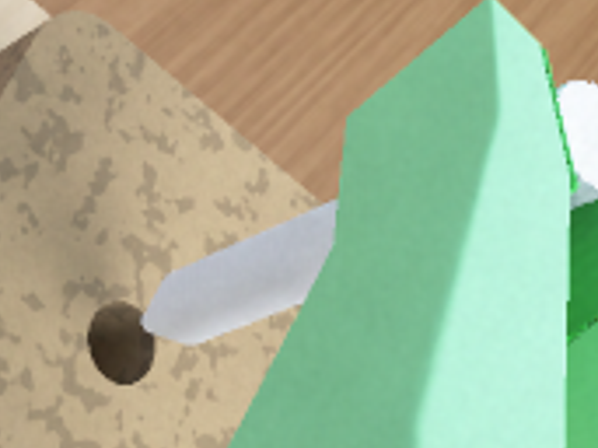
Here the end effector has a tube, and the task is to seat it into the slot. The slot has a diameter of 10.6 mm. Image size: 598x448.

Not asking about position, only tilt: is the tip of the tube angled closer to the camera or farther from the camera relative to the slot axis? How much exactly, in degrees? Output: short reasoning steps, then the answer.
Tip at (148, 322)
50 mm back along its center line: (407, 214)
If it were straight, that would be at (407, 214)
The difference has a component of 0.0 px closer to the camera
At about 6.31 px/mm, that's 0.0 / 6.31 = 0.0 mm
Its back end leans asin(0.0 / 50) = 0° that way
=> 0°

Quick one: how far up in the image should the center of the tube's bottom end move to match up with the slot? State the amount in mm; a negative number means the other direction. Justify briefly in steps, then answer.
Tip at (148, 322), slot at (122, 342)
Gap along the axis ≈ 7.6 mm
Pushed straight in, it lands at (115, 336)
Its miss has a component of 7.8 px up in the image
Scale that way ≈ 7.97 px/mm
Offset = 7.8 / 7.97 = 1.0 mm
=> -1.0

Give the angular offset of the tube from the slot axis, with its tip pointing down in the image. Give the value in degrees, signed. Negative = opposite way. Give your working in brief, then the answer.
Tip at (148, 322)
50 mm back along its center line: (407, 214)
If it were straight, that would be at (407, 214)
The difference has a component of 0.0 px down in the image
At about 9.42 px/mm, that's 0.0 / 9.42 = 0.0 mm
Its back end leans asin(0.0 / 50) = 0° that way
=> 0
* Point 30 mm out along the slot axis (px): (262, 284)
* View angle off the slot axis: 36°
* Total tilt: 0°
